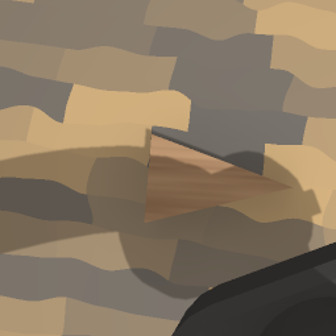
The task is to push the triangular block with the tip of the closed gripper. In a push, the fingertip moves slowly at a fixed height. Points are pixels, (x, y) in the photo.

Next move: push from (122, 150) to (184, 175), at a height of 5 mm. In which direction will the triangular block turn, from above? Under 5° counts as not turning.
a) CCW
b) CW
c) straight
c
